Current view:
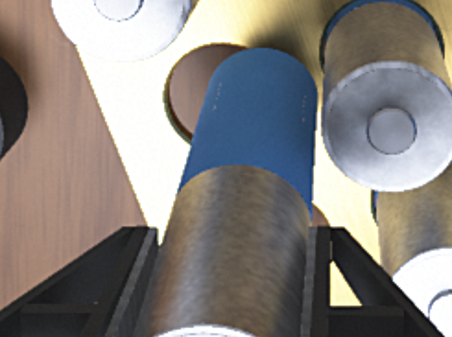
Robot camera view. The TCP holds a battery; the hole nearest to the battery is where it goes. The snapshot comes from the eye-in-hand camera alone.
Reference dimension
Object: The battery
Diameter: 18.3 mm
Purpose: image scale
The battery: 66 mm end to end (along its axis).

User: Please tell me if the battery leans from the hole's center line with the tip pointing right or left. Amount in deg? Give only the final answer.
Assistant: Left, 2°
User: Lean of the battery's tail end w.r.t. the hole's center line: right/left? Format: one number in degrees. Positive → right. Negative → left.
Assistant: 2
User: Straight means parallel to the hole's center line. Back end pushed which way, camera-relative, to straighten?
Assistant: Toward the camera.
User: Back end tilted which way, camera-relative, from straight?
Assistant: Away from the camera.
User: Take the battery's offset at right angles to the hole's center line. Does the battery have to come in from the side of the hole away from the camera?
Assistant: No
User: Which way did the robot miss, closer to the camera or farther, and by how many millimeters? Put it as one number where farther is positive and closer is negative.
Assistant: -2.8 mm
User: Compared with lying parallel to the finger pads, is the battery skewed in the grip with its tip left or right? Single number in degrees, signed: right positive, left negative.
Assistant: 0
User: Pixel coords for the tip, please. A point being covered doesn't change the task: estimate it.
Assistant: (262, 97)
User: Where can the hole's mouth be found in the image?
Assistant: (222, 100)
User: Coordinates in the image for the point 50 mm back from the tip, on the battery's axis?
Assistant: (227, 300)
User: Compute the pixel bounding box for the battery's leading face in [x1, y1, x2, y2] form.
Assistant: [207, 46, 318, 146]
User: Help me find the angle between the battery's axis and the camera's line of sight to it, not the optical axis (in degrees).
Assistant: 28°
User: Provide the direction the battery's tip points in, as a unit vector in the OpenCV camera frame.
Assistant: [0.06, -0.35, 0.94]
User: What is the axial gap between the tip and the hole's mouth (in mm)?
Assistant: 1.1 mm
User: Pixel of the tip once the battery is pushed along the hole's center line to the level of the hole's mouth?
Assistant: (263, 95)
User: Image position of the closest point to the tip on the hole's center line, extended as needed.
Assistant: (222, 102)
